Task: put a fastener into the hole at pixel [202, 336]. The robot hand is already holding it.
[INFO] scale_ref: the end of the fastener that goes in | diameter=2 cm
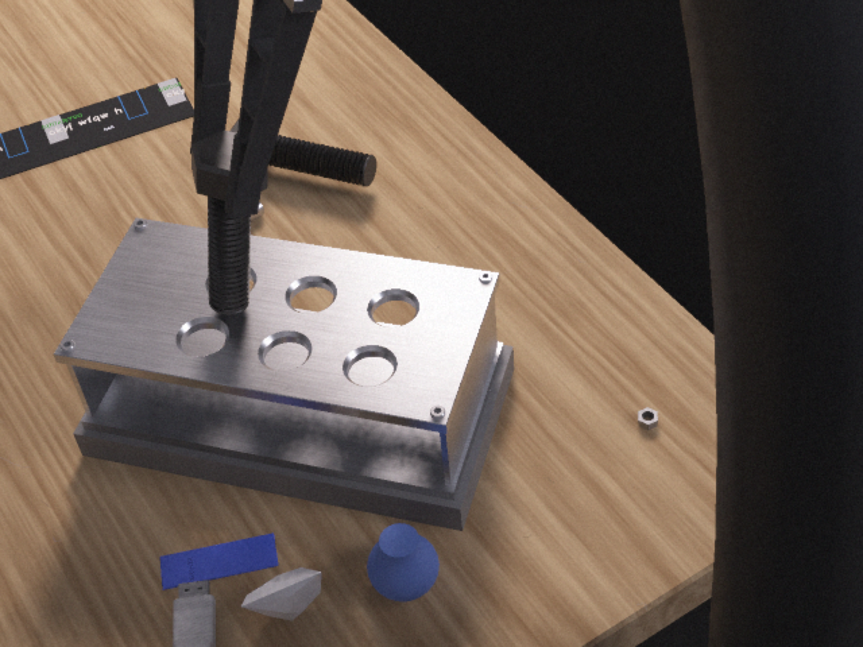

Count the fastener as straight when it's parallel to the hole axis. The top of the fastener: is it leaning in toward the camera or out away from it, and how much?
Out away from the camera, 3 degrees

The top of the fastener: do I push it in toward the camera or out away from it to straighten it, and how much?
In toward the camera, 3 degrees

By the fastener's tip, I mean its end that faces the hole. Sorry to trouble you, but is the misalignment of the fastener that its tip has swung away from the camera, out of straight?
No

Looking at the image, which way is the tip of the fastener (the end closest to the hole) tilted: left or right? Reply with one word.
left

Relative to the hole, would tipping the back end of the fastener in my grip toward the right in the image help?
No

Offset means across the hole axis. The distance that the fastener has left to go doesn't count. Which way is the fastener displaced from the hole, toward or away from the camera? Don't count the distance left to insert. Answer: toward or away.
away

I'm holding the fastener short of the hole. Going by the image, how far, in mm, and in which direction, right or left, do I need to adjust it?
16.3 mm, left

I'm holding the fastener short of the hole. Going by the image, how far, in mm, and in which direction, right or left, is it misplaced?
16.3 mm, right
